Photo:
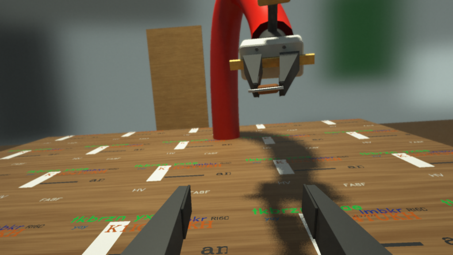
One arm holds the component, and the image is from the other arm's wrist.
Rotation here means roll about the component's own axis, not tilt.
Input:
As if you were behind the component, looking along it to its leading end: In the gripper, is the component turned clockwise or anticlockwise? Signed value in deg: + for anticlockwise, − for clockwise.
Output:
-3
